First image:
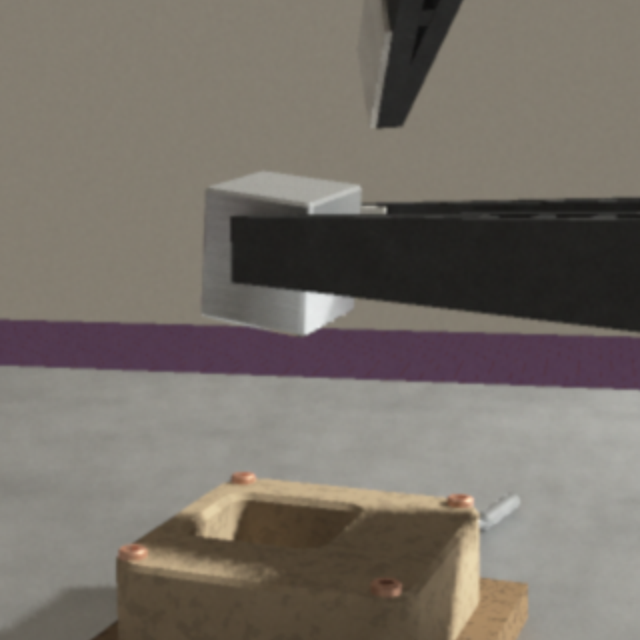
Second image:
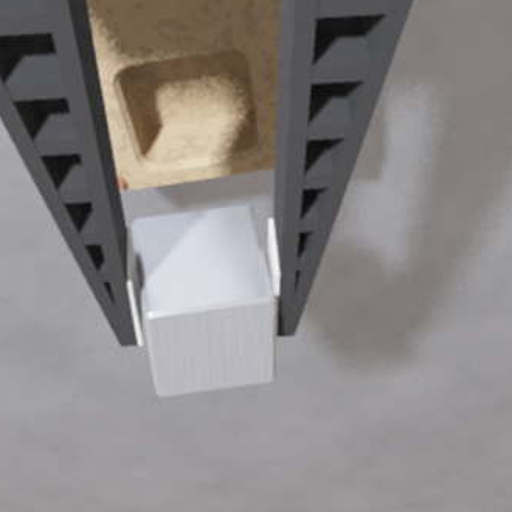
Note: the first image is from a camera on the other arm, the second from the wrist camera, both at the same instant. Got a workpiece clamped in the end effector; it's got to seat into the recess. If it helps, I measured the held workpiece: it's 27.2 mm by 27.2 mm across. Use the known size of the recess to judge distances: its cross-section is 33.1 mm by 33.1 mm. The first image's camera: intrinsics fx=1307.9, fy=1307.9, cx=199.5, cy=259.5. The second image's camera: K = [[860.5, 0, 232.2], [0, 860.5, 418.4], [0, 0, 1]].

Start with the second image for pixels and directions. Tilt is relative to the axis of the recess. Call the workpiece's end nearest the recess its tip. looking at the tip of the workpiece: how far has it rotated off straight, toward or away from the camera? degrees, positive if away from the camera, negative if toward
+7°
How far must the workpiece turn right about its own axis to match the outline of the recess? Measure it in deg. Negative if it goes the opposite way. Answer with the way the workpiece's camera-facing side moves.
-7
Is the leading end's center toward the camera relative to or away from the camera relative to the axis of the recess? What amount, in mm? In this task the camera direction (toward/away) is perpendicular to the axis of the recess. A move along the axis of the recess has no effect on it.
Toward, 1 mm
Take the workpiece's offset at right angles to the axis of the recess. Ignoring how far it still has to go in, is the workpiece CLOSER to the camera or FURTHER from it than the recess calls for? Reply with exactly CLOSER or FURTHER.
CLOSER
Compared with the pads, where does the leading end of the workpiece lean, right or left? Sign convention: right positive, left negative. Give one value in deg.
-5
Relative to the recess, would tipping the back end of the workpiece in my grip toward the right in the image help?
No
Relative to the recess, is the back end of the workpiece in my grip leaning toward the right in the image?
Yes
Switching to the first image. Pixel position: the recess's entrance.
(273, 518)
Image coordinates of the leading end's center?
(278, 313)
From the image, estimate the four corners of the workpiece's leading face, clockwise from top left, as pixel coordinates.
(202, 316), (257, 292), (351, 310), (301, 337)
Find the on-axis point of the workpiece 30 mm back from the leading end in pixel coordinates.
(284, 187)
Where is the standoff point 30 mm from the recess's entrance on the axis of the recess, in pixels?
(272, 394)
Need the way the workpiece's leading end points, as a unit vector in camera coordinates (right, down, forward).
[-0.03, 0.97, 0.25]
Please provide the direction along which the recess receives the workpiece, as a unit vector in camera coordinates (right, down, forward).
[0.02, 0.99, 0.11]
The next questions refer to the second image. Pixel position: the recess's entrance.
(192, 114)
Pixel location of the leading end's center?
(195, 255)
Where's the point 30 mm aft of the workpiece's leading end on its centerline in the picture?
(213, 350)
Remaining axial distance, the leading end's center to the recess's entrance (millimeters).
49 mm
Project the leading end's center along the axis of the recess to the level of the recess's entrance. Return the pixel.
(187, 110)
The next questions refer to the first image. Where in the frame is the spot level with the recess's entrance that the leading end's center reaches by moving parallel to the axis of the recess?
(281, 518)
